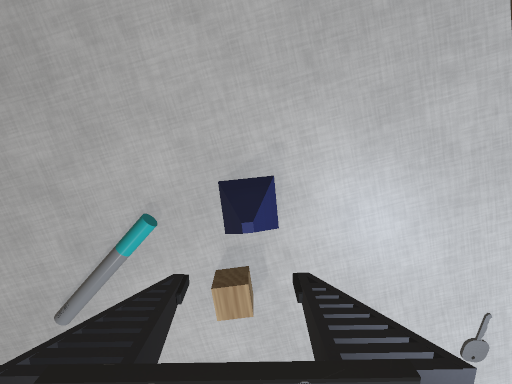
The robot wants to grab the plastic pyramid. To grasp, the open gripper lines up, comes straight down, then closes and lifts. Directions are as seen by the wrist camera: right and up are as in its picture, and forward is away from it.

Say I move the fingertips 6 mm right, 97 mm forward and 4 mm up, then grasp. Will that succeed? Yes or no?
No
